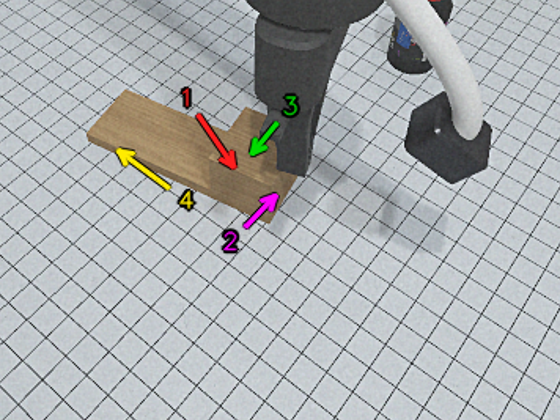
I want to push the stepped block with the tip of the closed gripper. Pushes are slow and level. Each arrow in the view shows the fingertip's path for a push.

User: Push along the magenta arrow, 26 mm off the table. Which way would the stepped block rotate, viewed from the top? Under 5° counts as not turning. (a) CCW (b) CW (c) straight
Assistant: a
